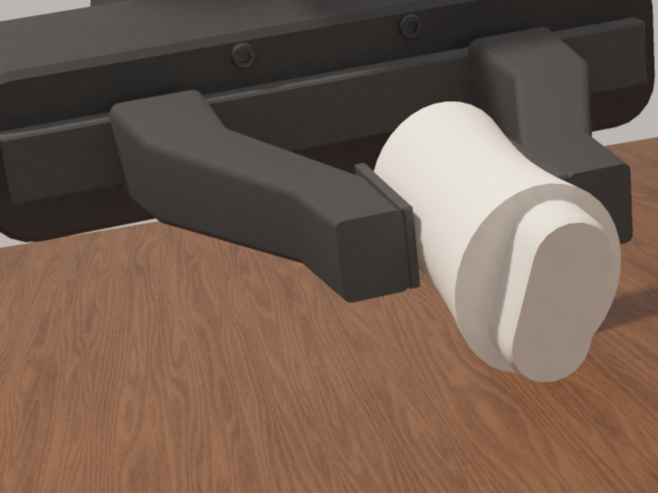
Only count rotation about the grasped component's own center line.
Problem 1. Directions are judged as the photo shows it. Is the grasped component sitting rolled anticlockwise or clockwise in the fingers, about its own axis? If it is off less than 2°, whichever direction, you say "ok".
Clockwise
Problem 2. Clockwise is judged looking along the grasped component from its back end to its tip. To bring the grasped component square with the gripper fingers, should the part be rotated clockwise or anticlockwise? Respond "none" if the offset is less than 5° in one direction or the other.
Clockwise
